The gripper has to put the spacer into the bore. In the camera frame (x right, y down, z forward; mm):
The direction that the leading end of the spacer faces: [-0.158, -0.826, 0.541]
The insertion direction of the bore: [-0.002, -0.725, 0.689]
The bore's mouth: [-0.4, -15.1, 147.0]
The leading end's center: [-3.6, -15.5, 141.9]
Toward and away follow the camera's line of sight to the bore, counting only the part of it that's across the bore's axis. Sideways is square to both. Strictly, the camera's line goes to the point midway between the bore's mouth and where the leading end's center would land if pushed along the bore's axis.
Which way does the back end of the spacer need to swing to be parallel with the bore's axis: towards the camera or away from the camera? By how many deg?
10° towards
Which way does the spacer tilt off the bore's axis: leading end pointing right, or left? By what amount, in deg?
9° left
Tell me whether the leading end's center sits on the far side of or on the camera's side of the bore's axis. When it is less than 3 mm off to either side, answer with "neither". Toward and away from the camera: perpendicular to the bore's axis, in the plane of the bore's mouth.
Camera's side
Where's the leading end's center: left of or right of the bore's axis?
Left
